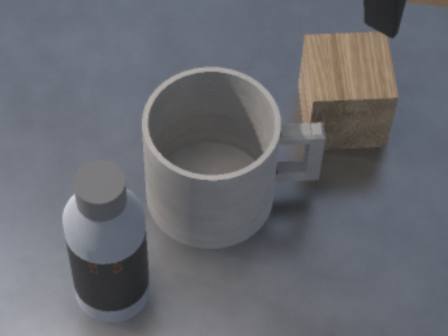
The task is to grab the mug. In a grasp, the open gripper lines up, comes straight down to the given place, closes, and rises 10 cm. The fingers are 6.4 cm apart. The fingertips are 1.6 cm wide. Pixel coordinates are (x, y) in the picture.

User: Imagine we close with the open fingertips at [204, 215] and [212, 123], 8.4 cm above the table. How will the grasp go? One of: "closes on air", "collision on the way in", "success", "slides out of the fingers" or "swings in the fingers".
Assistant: closes on air
